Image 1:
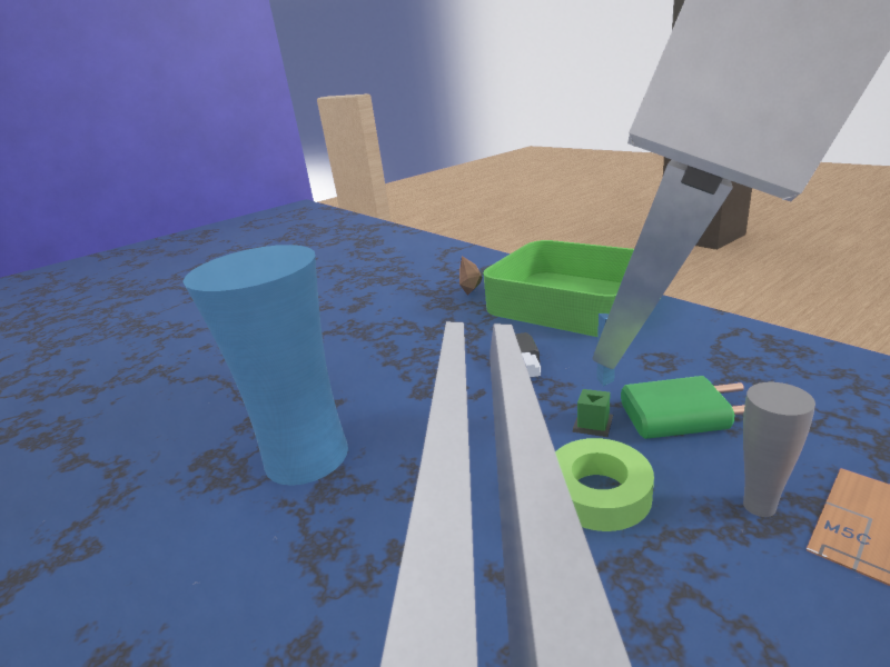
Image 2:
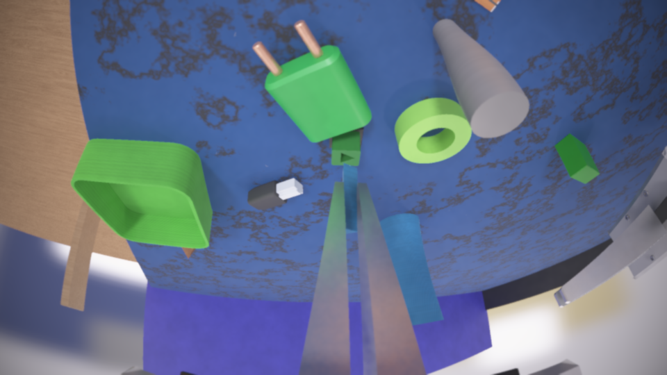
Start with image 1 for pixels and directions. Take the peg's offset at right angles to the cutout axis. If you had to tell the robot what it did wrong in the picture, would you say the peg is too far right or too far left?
I'd say it's too far right.

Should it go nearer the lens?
No
